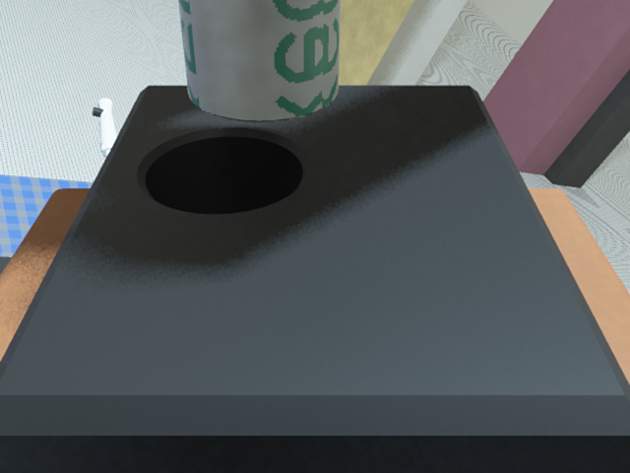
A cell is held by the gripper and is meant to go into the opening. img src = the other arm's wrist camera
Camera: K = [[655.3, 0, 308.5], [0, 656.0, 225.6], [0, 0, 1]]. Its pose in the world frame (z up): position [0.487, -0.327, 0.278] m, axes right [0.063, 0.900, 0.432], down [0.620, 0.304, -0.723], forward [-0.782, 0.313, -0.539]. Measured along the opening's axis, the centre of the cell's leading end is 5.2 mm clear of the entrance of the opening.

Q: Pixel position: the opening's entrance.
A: (224, 166)
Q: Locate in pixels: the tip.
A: (263, 93)
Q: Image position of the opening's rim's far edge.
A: (224, 130)
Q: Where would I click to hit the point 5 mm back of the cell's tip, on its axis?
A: (261, 22)
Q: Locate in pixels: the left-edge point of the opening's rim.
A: (144, 170)
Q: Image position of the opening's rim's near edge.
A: (224, 209)
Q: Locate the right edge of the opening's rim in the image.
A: (302, 162)
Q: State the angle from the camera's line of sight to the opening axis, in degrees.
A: 60°
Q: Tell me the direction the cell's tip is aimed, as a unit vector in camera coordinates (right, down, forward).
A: [0.00, 0.82, 0.57]
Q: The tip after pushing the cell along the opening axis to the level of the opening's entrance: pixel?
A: (266, 157)
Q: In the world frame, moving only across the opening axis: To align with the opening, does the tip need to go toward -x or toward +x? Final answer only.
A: +x
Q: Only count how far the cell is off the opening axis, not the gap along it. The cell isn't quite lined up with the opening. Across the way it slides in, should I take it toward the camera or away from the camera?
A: toward
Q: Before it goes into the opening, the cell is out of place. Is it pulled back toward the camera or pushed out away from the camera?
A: Pushed out
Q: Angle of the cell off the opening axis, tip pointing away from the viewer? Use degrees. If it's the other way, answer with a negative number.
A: 0
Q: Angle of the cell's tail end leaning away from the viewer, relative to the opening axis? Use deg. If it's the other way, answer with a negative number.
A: 0
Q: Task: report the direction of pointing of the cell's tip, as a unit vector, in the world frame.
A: [0.06, 0.42, -0.90]
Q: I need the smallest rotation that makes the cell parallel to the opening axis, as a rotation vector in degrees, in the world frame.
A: [0, 0, 0]
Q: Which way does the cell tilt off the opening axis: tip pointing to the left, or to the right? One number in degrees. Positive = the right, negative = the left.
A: 0
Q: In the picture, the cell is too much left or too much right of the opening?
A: Too much right
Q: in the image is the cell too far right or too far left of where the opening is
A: too far right
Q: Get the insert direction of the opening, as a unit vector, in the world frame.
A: [0.06, 0.43, -0.90]
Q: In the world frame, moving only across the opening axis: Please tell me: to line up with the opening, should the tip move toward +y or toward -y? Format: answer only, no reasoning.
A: -y
